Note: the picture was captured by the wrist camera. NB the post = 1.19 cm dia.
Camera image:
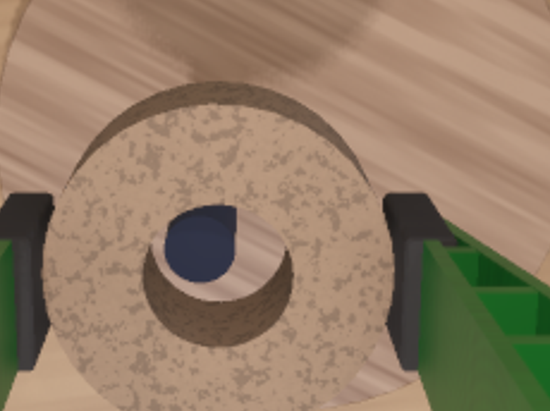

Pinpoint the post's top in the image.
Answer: [199, 249]

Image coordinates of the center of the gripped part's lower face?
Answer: [218, 237]

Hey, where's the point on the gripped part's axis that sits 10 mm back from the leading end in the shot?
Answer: [218, 256]

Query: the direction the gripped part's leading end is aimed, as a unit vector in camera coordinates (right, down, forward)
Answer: [0.00, -0.24, 0.97]

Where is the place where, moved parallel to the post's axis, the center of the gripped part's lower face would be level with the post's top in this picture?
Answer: [219, 234]

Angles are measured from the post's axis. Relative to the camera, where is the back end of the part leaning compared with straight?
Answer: Toward the camera

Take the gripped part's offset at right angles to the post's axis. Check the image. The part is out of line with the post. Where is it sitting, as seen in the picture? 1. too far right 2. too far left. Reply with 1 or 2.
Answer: 1

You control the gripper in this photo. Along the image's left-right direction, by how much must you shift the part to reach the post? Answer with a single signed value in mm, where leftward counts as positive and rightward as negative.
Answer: +2.9 mm

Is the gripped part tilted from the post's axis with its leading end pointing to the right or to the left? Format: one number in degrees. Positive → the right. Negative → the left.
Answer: -1

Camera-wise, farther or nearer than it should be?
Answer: Nearer
